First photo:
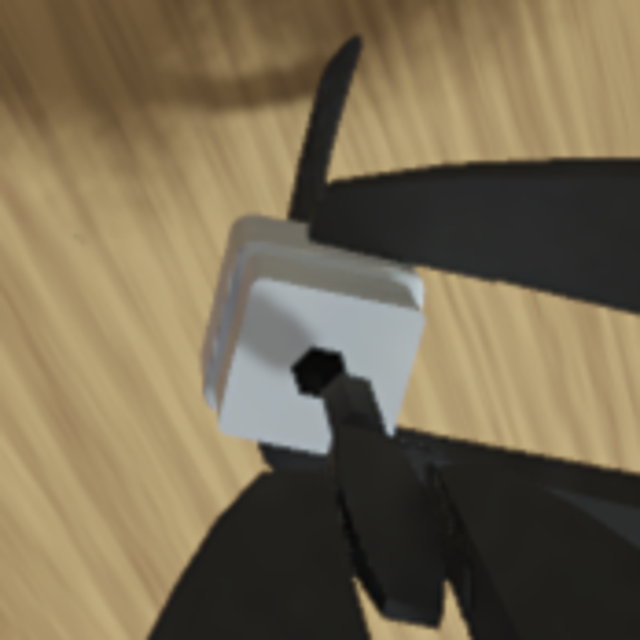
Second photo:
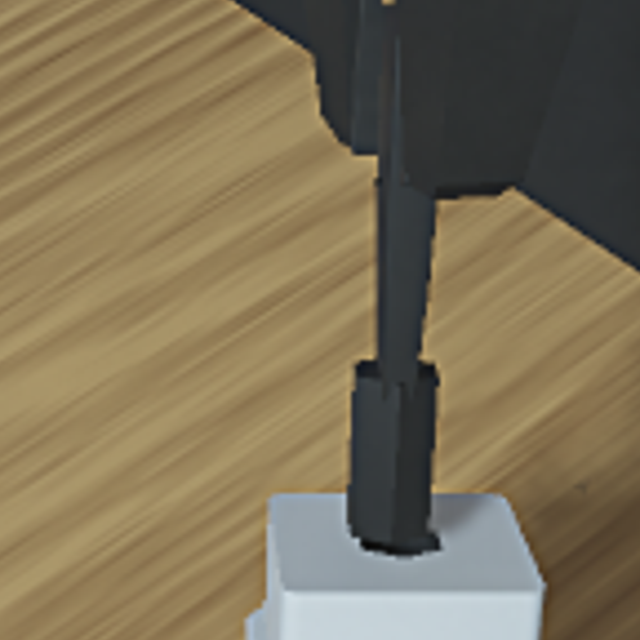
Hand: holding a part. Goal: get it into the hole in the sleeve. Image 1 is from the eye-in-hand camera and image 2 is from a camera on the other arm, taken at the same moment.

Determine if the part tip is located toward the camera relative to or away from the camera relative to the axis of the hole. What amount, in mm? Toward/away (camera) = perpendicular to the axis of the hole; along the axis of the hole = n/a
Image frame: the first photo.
3.0 mm away
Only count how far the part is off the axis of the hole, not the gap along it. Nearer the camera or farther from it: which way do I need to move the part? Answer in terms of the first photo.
Nearer the camera.
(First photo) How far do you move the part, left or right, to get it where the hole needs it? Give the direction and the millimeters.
2.4 mm left
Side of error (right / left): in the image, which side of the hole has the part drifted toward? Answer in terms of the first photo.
Right
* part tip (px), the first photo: (348, 398)
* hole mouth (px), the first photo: (320, 373)
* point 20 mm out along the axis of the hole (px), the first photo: (337, 438)
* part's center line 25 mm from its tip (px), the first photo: (374, 485)
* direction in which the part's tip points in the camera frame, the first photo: [-0.02, -0.39, 0.92]
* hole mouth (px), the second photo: (399, 540)
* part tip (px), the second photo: (386, 529)
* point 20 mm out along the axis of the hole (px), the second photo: (415, 288)
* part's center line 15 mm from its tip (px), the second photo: (397, 336)
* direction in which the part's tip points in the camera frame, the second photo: [0.00, 0.89, 0.45]
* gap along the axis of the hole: 2.4 mm
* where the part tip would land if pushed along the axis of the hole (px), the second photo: (385, 558)
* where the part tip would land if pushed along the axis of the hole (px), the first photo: (346, 390)
